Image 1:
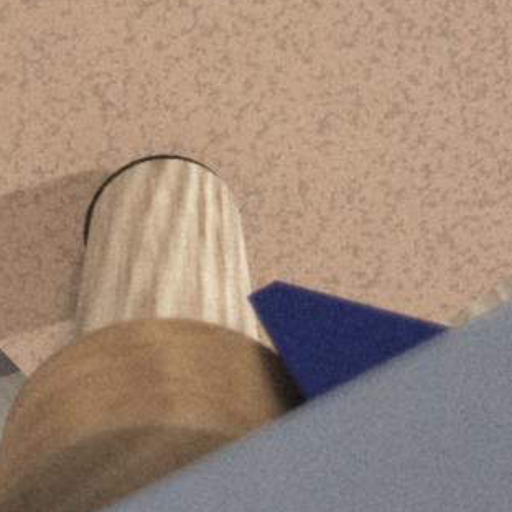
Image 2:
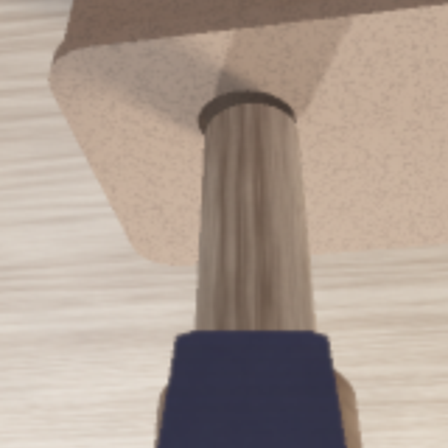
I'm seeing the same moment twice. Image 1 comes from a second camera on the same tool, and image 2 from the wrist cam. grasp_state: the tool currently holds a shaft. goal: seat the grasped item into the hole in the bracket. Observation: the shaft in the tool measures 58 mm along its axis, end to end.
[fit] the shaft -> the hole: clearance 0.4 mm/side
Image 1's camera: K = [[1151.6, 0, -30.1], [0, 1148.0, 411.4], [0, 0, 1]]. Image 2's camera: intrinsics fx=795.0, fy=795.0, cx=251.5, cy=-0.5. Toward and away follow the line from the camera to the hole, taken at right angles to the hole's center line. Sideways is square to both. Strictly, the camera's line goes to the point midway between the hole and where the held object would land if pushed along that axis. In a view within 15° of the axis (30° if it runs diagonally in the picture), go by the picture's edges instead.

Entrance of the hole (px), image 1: (159, 230)
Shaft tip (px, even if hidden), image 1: (164, 223)
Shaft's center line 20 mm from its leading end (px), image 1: (163, 306)
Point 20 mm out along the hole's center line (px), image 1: (193, 298)
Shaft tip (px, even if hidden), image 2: (251, 130)
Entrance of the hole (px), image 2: (246, 122)
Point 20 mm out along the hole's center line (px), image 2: (246, 233)
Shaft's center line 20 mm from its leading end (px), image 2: (253, 229)
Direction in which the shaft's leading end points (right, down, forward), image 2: [-0.01, -0.55, 0.83]
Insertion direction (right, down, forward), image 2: [0.00, -0.68, 0.73]
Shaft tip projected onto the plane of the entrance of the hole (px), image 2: (251, 125)
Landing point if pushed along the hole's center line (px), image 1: (163, 220)
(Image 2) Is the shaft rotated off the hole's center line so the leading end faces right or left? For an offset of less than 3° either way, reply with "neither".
neither
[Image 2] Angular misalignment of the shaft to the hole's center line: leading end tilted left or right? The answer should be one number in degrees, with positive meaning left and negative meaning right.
1
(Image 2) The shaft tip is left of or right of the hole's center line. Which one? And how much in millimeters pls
Right, 0.8 mm
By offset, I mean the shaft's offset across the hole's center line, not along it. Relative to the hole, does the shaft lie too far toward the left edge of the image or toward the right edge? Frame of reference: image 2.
It lies too far toward the right edge.
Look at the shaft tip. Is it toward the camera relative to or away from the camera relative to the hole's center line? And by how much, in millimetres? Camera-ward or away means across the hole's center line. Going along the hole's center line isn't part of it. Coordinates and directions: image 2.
Away, 0.8 mm
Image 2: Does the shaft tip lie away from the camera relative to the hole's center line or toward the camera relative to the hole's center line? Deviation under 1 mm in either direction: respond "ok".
ok
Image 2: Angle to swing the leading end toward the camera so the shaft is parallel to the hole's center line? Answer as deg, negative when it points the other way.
9
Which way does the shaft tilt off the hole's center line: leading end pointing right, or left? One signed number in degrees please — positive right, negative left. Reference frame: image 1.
9
